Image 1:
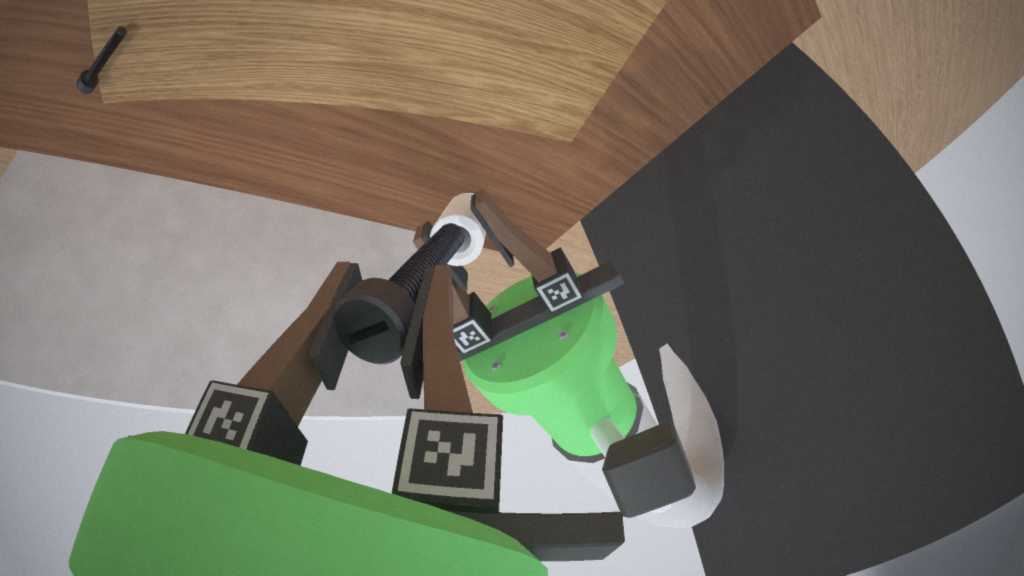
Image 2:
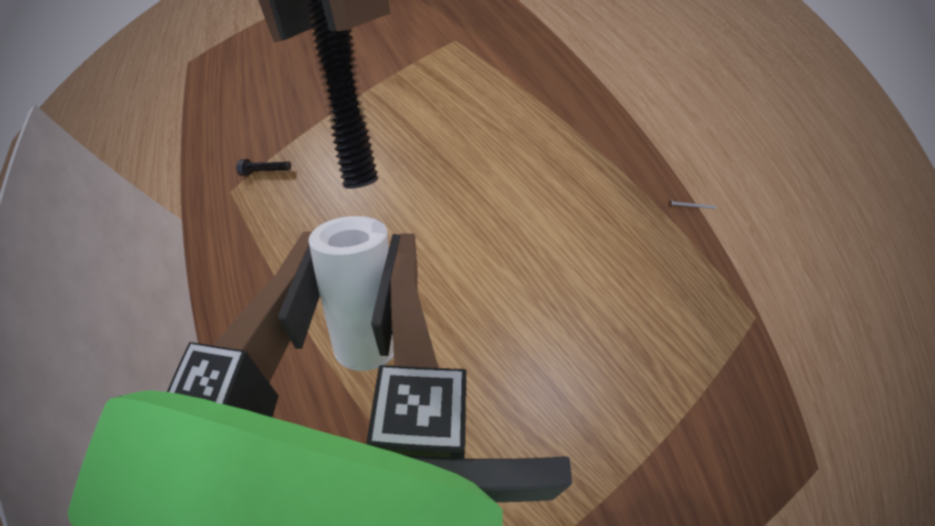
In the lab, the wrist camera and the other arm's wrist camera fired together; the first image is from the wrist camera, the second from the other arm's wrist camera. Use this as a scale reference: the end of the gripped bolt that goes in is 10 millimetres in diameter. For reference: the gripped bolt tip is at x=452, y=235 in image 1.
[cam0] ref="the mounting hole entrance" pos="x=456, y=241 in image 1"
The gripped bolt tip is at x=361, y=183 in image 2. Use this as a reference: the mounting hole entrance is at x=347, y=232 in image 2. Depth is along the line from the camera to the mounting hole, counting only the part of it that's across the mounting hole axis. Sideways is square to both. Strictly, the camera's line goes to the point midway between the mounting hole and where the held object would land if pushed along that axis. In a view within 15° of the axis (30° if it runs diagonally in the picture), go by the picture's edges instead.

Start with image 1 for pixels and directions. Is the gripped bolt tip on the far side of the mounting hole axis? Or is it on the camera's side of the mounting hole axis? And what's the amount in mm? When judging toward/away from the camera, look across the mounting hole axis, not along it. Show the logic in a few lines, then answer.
Image 1: leading end at x=452, y=235, mounting hole at x=456, y=241
Image 2: leading end at x=361, y=183, mounting hole at x=347, y=232
Let g be the gap along the axis, d the offset away from image 1's camera, and s the offset to the right in image 1
s ≈ -2.3 mm
In image 1 it looks -1.2 mm out along the axis: 0.34 g + 0.94 d + 0.02 s = -1.2
In image 2 it looks 12.4 mm out along the axis: 0.89 g - 0.11 d - 0.44 s = 12.4
Solving: g = 12.1 mm, d = -5.6 mm
Answer: Camera's side, 5.6 mm
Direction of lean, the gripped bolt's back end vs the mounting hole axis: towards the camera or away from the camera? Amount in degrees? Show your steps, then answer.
If it were straight, the gripped bolt would be seen about 20° from end-on
It's seen about 27° from end-on
Its back end leans 27 - 20 = 7° away from the camera, so its leading end points towards the camera
Answer: Away, 7 deg
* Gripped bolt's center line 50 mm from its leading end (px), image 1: x=392, y=302
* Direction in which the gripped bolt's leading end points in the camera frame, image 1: [0.18, -0.45, 0.88]
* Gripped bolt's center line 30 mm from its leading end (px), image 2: x=338, y=69
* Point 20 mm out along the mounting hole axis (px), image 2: x=340, y=159
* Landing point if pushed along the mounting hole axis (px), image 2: x=364, y=224
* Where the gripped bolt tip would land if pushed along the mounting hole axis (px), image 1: x=456, y=226
